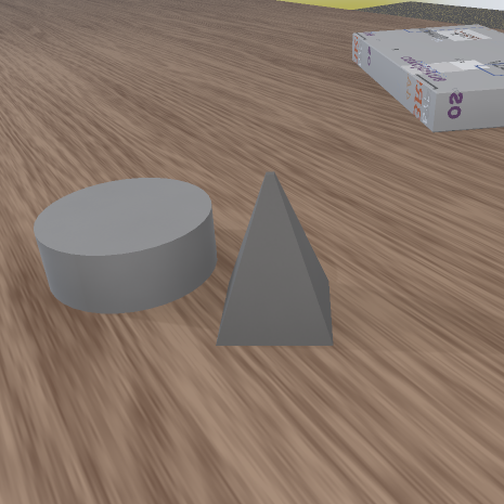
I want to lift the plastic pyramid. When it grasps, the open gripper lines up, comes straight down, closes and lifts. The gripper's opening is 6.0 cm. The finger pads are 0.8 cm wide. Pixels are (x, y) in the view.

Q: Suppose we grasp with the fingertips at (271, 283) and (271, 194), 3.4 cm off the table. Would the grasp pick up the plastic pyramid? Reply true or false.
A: true
